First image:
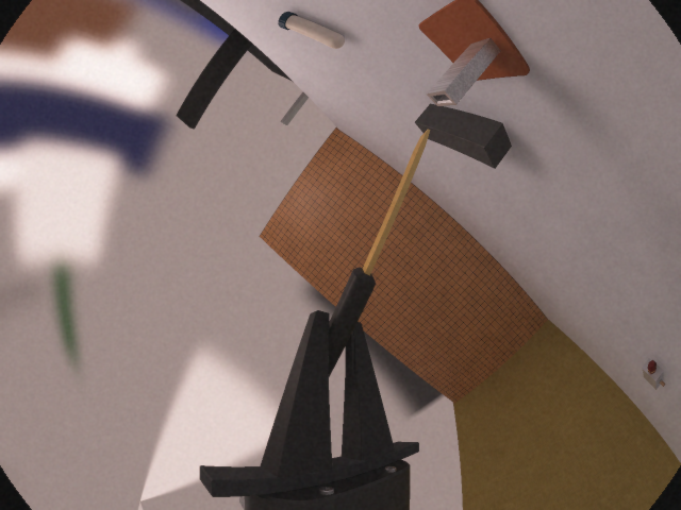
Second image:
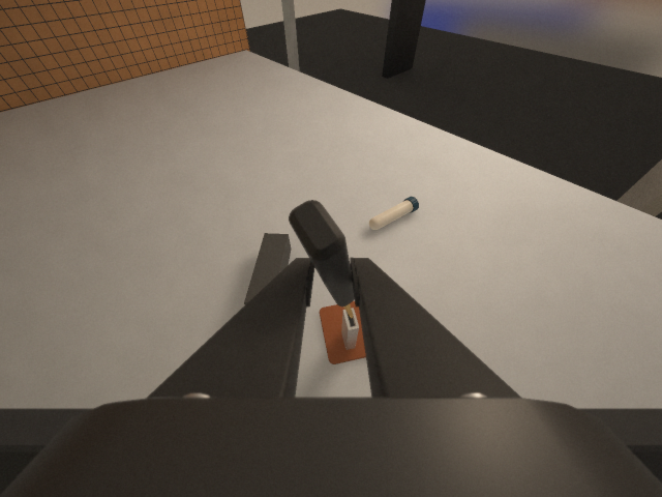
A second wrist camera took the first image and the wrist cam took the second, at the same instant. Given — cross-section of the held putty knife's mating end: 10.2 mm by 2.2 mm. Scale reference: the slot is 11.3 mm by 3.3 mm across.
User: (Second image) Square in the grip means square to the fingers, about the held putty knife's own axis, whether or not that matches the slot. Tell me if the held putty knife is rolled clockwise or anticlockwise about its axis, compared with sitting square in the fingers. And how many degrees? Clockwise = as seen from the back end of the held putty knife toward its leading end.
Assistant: anticlockwise, 32°

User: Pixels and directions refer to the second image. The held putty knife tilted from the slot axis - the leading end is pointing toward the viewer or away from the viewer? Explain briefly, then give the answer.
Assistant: If it were straight, the held putty knife would be seen about 26° from end-on
It's seen about 9° from end-on
Its back end leans 26 - 9 = 17° toward the viewer, so its leading end points away from the viewer
Answer: away

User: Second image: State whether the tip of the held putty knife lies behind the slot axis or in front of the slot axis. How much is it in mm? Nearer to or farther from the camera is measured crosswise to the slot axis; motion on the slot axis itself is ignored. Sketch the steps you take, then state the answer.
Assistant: The second image: leading end at (348, 311), slot at (350, 318)
The first image: leading end at (425, 133), slot at (440, 99)
Let g be the gap along the axis, d the offset away from the second image's camera, and s the offset to the right in the second image
s ≈ -2.6 mm
In the second image it looks 4.4 mm out along the axis: 0.41 g + 0.91 d + 0.01 s = 4.4
In the first image it looks 16.4 mm out along the axis: 0.9 g + 0.32 d - 0.28 s = 16.4
Solving: g = 18.7 mm, d = -3.6 mm
Answer: in front, 3.6 mm

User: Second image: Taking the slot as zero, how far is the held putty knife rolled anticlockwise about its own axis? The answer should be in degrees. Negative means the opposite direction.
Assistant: 19

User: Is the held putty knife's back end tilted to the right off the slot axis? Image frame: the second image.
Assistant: no

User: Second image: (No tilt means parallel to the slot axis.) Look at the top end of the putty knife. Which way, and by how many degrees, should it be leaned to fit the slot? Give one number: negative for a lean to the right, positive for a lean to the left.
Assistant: -4°

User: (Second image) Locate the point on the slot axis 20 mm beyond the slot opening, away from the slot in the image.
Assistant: (352, 306)

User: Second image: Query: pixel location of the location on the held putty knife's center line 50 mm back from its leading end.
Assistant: (342, 296)

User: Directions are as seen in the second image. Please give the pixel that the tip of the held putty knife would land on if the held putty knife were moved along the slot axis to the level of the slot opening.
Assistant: (346, 322)

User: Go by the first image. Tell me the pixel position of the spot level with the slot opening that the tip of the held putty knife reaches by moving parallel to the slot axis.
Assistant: (448, 104)
